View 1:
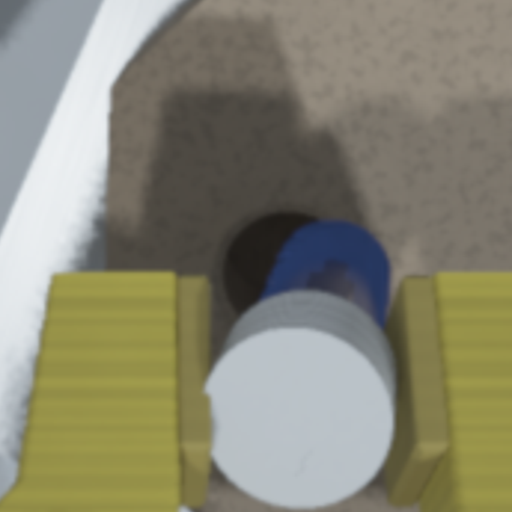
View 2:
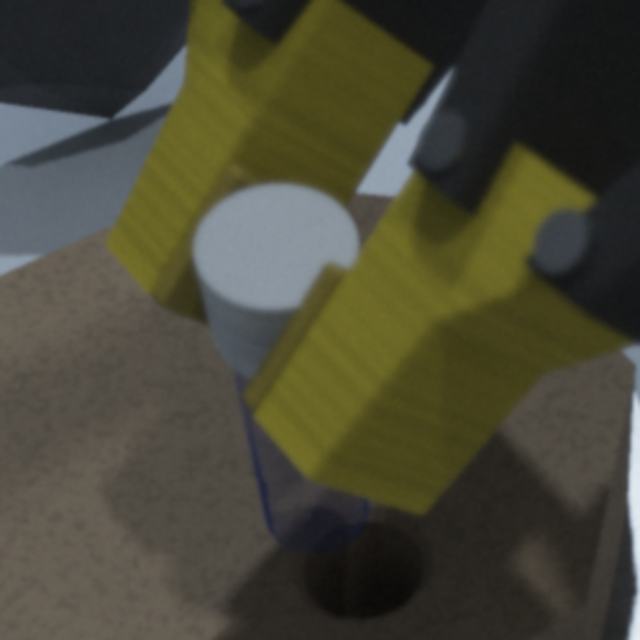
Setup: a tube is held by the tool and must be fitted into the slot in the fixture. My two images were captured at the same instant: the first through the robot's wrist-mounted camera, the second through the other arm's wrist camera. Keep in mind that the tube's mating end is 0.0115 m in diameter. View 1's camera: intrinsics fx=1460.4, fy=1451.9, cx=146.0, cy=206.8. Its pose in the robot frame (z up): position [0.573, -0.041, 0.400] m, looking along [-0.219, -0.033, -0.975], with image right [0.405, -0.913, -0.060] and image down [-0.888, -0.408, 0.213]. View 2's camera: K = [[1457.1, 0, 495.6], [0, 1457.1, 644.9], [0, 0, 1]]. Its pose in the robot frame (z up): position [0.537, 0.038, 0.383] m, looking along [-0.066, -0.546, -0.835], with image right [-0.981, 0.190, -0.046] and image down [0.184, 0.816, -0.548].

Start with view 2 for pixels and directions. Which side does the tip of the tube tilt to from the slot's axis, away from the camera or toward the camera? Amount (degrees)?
7° away
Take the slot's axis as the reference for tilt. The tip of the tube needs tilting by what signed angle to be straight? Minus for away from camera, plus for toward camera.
+7°
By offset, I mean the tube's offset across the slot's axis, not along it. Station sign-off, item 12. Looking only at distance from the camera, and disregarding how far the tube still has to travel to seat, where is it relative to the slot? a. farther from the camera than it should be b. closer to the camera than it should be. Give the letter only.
a
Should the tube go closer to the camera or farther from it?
Closer
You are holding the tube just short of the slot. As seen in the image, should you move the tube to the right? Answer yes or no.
Yes
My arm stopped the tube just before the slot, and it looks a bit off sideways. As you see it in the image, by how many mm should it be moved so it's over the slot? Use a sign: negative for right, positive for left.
-3.6 mm
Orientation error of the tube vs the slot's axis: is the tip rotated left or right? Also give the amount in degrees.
3° left
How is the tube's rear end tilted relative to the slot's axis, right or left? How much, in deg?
3° right
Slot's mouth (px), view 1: [288, 277]
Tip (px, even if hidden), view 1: [334, 273]
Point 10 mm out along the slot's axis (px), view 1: [291, 303]
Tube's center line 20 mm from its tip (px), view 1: [319, 330]
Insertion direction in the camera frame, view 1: [0.06, -0.21, 0.98]
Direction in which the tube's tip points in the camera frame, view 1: [0.19, -0.21, 0.96]
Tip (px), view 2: [317, 513]
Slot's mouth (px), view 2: [362, 563]
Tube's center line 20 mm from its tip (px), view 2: [300, 403]
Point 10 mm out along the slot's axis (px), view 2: [350, 507]
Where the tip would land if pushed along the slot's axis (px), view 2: [325, 548]
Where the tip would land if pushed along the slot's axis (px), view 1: [330, 257]
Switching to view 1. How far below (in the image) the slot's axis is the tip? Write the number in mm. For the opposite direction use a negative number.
-2.2
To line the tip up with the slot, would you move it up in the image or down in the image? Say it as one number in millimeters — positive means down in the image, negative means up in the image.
+2.2
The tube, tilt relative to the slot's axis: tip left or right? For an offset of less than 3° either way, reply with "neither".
Right
